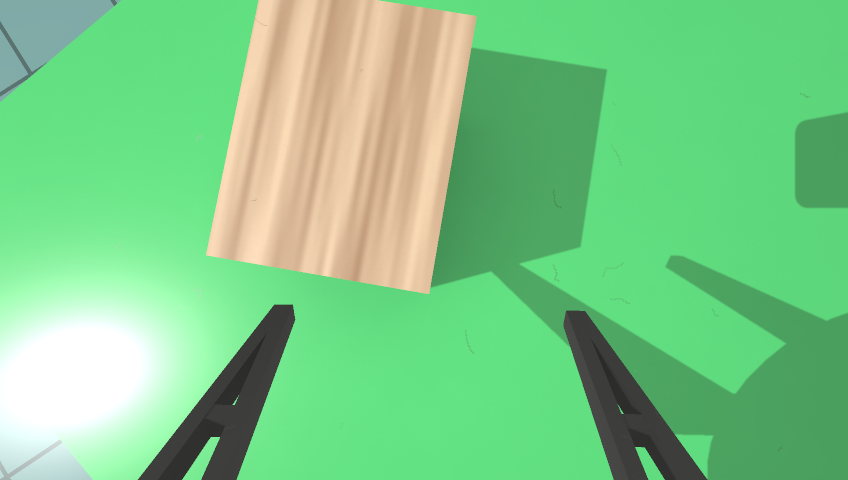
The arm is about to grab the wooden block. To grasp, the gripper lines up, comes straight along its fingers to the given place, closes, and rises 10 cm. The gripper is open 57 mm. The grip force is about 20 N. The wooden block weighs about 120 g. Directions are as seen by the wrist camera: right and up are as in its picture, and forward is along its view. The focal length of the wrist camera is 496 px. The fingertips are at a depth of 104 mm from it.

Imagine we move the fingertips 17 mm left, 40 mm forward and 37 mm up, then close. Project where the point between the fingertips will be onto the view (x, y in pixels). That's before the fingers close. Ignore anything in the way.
(369, 167)

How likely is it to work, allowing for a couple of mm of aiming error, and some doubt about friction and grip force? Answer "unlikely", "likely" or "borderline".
borderline
